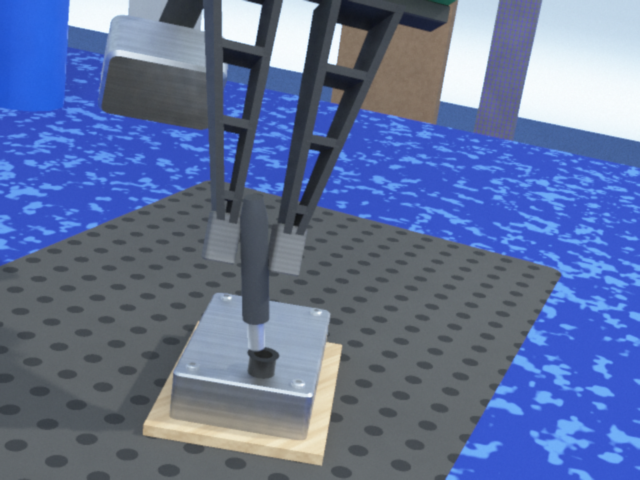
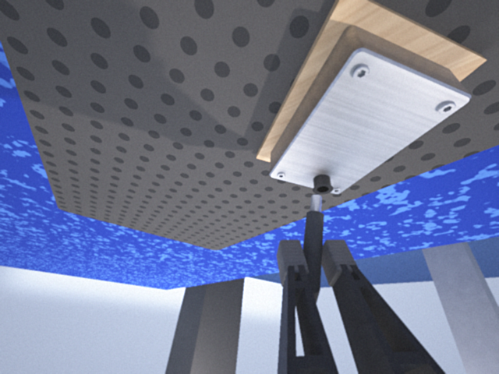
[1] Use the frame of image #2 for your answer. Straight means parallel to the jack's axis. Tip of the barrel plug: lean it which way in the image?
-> Left
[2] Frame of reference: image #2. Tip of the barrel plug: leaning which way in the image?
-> Right
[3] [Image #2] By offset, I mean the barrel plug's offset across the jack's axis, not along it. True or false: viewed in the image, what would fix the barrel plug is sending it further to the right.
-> True
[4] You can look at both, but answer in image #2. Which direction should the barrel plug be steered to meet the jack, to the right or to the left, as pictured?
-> It should be steered to the right.
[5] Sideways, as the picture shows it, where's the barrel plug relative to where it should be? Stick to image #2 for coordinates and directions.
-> Too far left
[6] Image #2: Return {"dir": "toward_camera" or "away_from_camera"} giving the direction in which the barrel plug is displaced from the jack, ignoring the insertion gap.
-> {"dir": "away_from_camera"}
